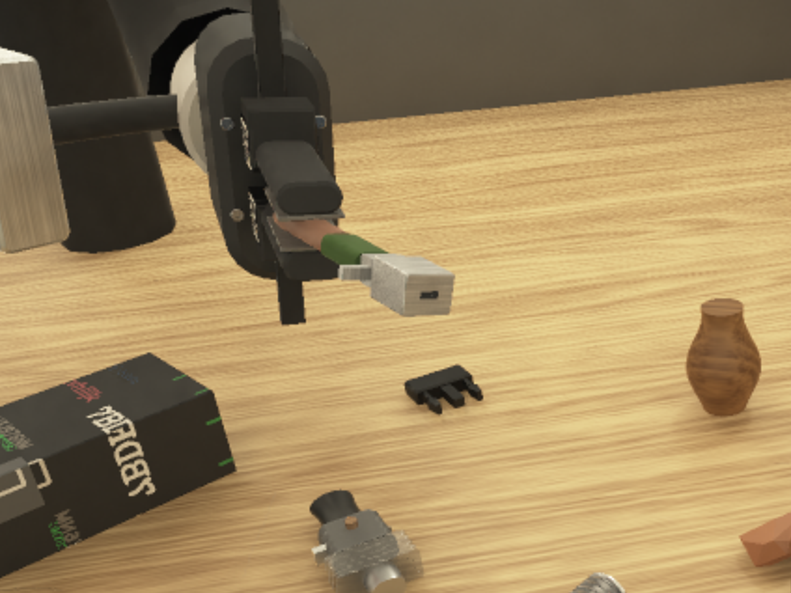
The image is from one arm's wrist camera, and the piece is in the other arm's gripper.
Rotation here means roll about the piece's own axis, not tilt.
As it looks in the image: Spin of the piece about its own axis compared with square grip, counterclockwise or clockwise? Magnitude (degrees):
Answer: clockwise, 10°
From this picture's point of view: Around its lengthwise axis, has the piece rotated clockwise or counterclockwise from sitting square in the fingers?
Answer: clockwise
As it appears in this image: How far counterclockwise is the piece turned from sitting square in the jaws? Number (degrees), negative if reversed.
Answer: -10
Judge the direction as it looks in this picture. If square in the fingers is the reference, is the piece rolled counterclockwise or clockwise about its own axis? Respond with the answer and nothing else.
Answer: clockwise
